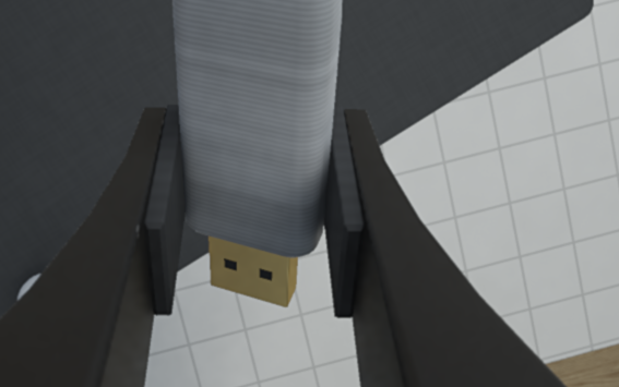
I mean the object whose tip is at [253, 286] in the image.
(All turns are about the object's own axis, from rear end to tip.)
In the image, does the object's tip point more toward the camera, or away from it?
away
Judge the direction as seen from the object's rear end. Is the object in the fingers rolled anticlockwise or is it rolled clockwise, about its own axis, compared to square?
clockwise
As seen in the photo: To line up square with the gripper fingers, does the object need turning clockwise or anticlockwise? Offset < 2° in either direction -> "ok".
anticlockwise
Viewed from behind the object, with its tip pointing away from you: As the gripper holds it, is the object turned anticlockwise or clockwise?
clockwise
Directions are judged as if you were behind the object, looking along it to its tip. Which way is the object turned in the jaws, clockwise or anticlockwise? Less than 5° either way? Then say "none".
clockwise
